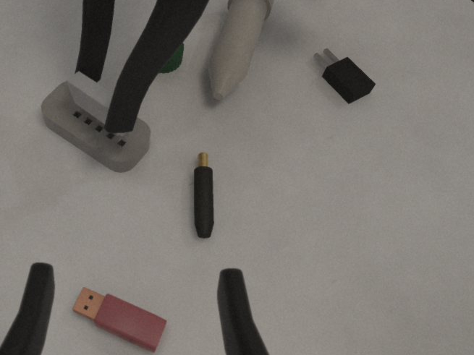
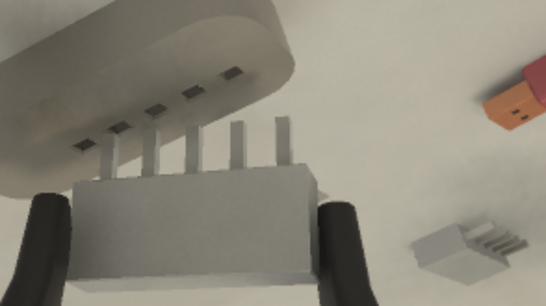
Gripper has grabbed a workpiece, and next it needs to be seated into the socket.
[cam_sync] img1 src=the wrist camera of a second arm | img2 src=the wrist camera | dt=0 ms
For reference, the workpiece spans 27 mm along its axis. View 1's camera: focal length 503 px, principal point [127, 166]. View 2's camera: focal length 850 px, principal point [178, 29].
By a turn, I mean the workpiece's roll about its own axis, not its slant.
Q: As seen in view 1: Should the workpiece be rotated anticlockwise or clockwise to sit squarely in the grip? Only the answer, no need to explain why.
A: Clockwise
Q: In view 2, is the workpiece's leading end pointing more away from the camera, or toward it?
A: Away
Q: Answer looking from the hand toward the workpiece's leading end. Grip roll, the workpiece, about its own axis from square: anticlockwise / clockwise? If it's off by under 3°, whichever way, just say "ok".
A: Anticlockwise
